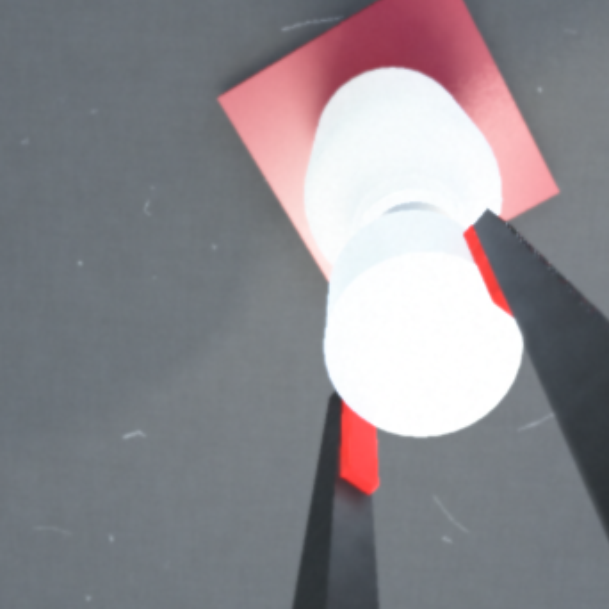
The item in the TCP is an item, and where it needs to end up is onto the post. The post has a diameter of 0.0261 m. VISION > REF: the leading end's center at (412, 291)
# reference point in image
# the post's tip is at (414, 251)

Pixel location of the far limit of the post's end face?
(425, 307)
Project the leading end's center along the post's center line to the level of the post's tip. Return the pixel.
(404, 246)
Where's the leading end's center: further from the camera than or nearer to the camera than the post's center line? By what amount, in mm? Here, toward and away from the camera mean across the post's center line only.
nearer, 2 mm
